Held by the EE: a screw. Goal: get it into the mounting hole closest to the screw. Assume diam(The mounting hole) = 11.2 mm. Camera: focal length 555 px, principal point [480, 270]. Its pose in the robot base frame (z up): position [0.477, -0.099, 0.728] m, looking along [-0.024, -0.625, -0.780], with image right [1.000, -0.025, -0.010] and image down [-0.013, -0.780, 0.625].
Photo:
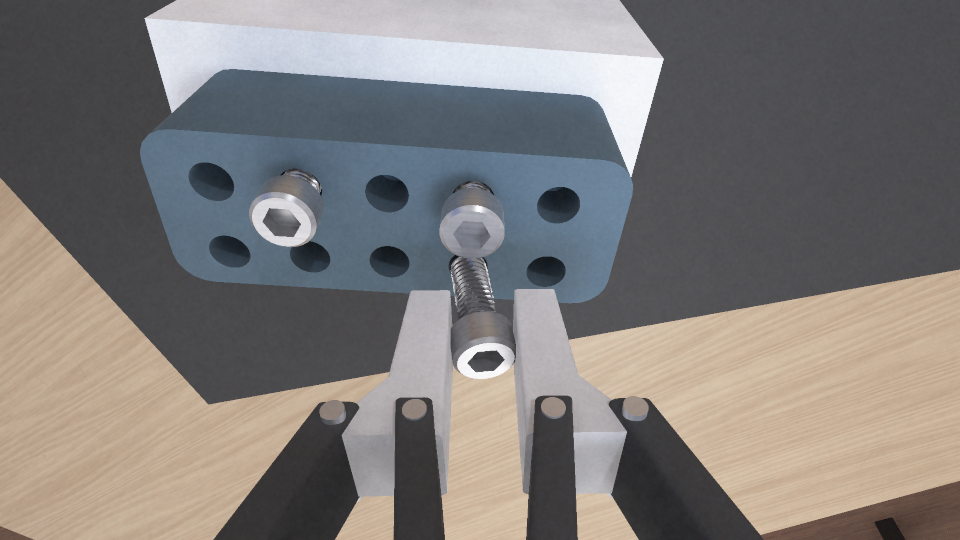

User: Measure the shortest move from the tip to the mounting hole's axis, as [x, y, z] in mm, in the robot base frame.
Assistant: [-0.2, -3.2, 0.0]
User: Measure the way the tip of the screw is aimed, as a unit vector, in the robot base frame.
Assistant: [-0.15, 0.09, -0.98]
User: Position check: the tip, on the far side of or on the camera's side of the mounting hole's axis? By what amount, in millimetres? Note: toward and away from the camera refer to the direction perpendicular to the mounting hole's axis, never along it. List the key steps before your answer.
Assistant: Tip at [468, 266], mounting hole at [468, 267]
Gap along the axis ≈ 3.7 mm
Pushed straight in, it lands at [468, 257]
Its miss has a component of 9.0 px towards the camera
Scale that way ≈ 2.8 px/mm
Offset = 9.0 / 2.8 = 3.2 mm
So: Camera's side, 3.2 mm
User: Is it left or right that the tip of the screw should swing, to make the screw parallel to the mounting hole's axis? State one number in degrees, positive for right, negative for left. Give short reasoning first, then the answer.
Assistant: Tip at [468, 266]
30 mm back along its center line: [484, 352]
If it were straight, that would be at [464, 346]
The difference has a component of 20.3 px right
At about 4.27 px/mm, that's 20.3 / 4.27 = 4.8 mm
Its back end leans asin(4.8 / 30) = 9° that way, so its tip points left
So: 9
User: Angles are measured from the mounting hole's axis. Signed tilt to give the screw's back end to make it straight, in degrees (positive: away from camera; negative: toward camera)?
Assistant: -5°
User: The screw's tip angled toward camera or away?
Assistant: toward
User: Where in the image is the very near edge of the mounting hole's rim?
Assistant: [468, 251]
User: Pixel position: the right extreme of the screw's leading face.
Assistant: [485, 265]
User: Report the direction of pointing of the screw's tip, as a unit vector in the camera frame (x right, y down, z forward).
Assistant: [-0.14, -0.68, 0.71]
